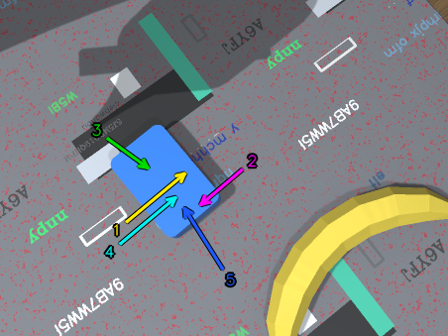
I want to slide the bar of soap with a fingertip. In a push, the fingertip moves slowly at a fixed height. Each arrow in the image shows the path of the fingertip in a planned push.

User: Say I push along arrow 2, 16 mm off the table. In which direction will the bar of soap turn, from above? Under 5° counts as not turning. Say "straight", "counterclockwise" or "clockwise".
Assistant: clockwise
